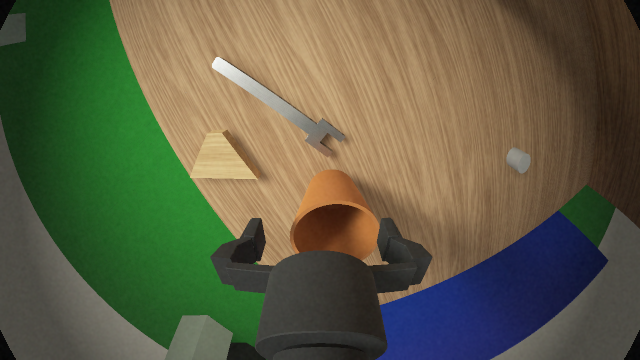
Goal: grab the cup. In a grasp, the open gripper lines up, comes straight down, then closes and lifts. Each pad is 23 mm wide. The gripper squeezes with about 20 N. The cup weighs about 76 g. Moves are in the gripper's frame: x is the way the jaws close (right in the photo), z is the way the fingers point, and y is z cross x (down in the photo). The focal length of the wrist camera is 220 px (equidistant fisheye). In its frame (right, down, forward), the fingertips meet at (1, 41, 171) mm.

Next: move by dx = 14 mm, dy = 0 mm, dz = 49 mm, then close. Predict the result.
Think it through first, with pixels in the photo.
Open fingertips: (288, 199) and (381, 199)
Their height above the table: 66 mm
Way in: clear.
The fingers overlap it by 29 mm from their tips.
Width at the pads: 77 mm
Once gripped, the pads press on it about 20° from head-on.
Weight: about 76 g
Center of mass: (333, 209), 28 mm horizontally from the middle of where it's gripped
The pads can hold that.
Answer: It's held firmly, and lifts cleanly.

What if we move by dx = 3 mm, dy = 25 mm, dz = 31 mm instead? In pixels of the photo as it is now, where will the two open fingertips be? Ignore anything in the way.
(276, 230) and (370, 229)

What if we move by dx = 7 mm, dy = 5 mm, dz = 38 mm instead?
(280, 209) and (376, 209)

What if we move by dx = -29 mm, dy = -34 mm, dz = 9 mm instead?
(226, 188) and (344, 188)

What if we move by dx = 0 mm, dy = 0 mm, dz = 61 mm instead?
(276, 193) and (365, 193)

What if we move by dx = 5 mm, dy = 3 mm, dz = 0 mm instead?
(270, 233) and (383, 233)

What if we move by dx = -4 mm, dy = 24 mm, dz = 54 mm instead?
(273, 216) and (360, 216)

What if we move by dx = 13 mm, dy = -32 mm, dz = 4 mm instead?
(276, 194) and (399, 194)

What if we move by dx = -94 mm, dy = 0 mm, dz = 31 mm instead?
(186, 206) and (269, 209)
